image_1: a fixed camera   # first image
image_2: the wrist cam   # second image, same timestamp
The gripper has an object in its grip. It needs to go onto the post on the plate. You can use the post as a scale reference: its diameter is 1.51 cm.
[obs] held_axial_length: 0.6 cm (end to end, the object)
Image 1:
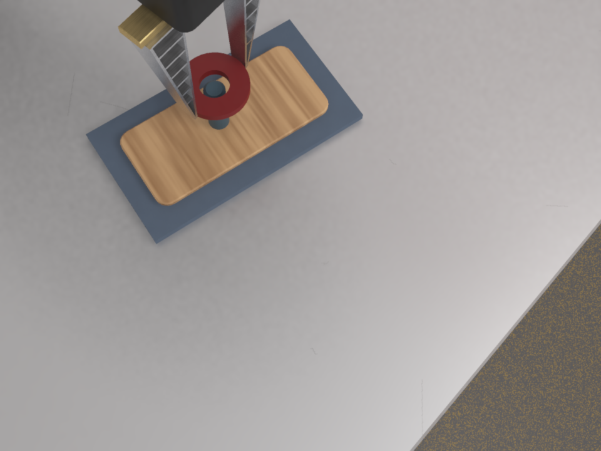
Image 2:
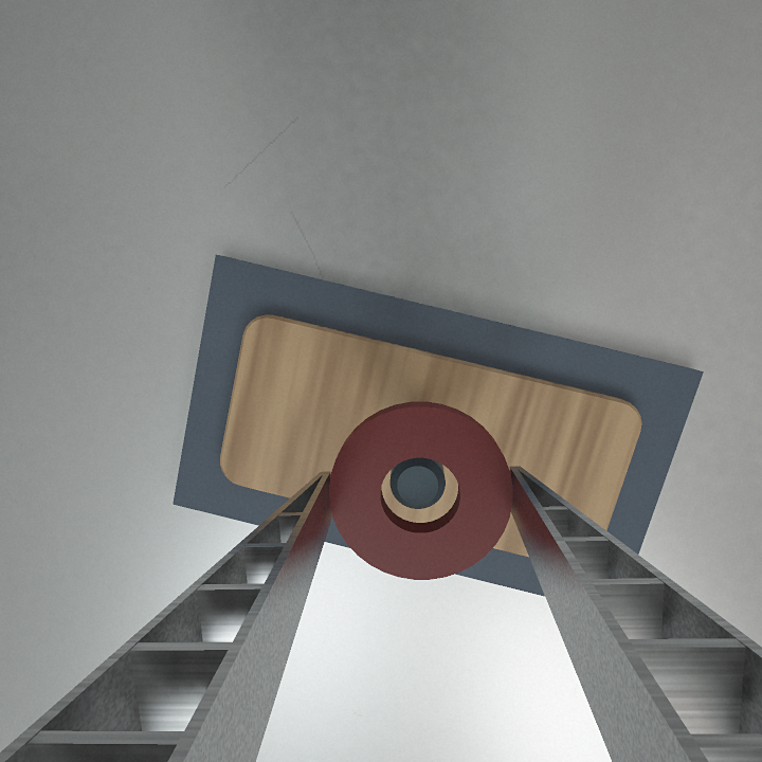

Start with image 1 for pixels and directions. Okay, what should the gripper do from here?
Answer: It's lined up and straight, so guide it straight on.
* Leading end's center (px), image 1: [214, 88]
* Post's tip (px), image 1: [214, 88]
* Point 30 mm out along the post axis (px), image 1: [210, 65]
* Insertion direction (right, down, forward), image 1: [-0.03, 0.33, 0.94]
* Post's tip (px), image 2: [417, 485]
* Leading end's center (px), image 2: [419, 487]
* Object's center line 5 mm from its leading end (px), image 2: [420, 494]
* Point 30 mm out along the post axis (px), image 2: [419, 537]
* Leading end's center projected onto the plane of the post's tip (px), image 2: [419, 486]
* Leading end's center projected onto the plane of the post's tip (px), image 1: [214, 88]
